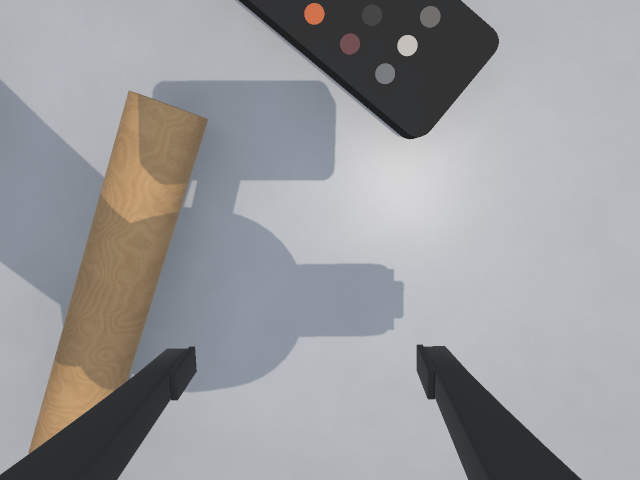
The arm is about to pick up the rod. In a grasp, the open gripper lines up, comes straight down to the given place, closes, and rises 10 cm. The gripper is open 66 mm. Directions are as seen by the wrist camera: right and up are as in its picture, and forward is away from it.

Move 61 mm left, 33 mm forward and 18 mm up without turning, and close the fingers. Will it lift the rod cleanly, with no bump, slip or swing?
No.
